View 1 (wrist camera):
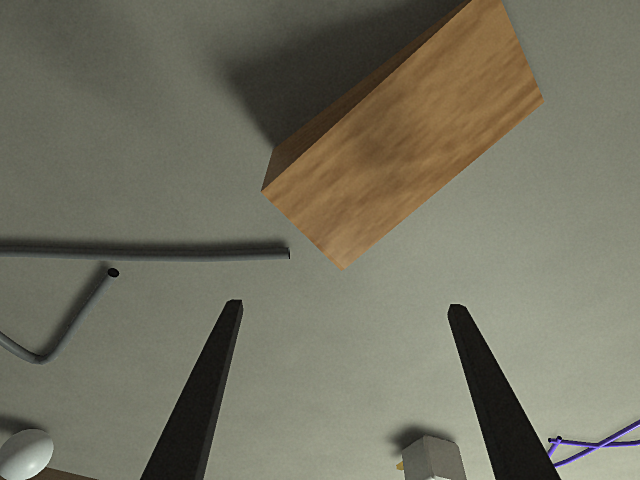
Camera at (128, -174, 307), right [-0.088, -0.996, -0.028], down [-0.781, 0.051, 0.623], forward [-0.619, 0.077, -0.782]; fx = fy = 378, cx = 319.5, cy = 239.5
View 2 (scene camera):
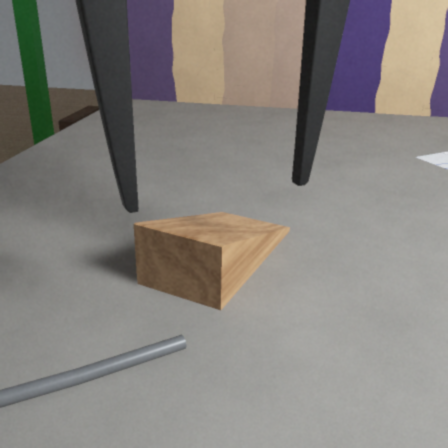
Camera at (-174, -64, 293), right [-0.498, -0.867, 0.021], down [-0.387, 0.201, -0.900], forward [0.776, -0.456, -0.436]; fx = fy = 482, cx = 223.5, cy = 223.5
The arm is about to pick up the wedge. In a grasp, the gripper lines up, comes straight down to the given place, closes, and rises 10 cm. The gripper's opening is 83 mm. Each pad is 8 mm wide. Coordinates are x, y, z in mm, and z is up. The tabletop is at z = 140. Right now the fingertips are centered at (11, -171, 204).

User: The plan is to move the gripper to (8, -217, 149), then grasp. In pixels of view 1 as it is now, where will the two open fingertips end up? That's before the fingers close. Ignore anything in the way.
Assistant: (351, 224) and (514, 227)

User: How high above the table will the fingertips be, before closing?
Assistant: 9 mm

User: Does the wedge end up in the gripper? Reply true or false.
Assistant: false
